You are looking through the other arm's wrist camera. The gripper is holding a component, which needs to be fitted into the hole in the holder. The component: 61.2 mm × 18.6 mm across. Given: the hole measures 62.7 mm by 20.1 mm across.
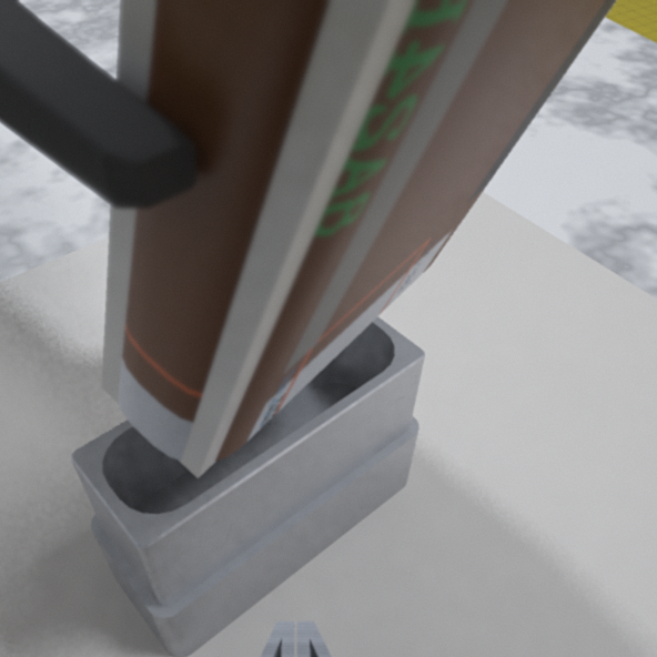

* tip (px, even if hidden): (297, 305)
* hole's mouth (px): (258, 400)
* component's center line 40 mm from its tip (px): (411, 63)
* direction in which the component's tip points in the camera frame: [-0.26, 0.46, 0.85]
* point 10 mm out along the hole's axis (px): (255, 364)
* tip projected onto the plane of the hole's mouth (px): (298, 436)

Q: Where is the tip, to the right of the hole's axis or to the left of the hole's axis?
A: right

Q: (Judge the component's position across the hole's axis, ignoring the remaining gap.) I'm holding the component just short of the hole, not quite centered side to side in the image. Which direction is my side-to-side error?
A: Rightward.

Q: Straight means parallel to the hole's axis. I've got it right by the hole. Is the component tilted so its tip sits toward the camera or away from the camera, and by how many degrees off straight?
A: Tip away from the camera, 12°

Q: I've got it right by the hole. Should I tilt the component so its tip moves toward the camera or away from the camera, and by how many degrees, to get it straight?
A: Tip toward the camera, 12°

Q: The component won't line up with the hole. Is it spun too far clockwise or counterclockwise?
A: It's spun 12° too far counterclockwise.

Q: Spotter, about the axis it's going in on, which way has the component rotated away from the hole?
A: Counterclockwise

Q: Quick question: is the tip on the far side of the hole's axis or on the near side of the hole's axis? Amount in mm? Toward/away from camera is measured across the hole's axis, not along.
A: near side, 8.9 mm

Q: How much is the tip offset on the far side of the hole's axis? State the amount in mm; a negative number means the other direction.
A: -8.9

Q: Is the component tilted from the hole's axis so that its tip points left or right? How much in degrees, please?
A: left, 15°

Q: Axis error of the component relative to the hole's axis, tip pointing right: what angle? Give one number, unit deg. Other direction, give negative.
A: -15
